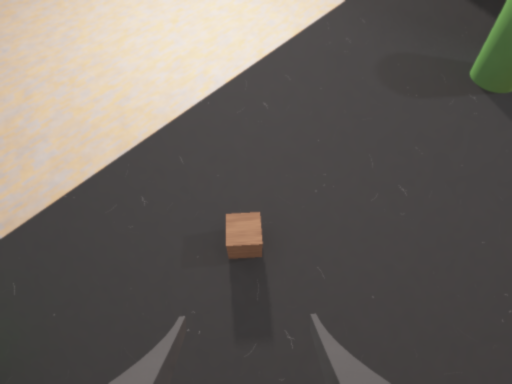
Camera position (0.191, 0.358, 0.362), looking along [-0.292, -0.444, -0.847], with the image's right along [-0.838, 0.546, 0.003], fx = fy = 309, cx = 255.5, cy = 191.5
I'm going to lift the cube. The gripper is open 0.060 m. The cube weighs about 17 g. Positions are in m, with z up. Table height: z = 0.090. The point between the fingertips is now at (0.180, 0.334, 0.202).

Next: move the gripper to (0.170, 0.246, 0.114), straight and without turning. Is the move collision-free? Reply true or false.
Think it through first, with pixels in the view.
Path of the gripper's tip: (248, 321) to (205, 242)
Height above the table: 0.112 m to 0.024 m
After 0.115 m, a finger hits the cube at (242, 245).
Answer: false
